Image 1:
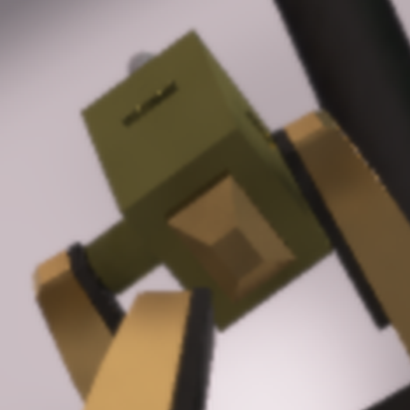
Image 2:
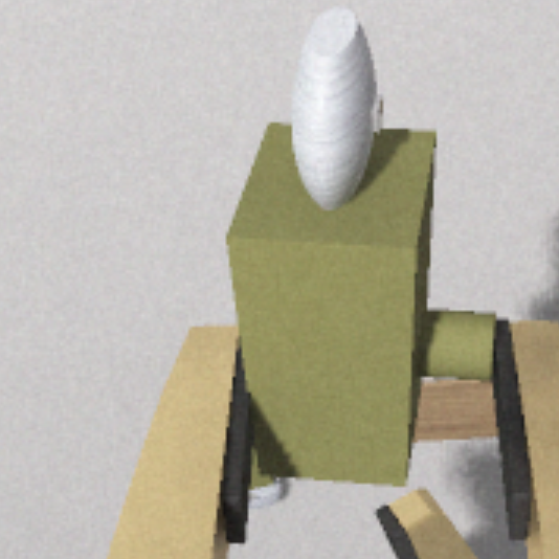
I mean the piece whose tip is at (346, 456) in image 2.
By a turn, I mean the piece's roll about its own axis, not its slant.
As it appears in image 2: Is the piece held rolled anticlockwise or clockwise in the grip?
Clockwise
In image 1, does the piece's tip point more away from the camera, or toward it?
Toward
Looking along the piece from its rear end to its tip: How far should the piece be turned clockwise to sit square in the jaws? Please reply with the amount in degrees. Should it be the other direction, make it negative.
-7.5
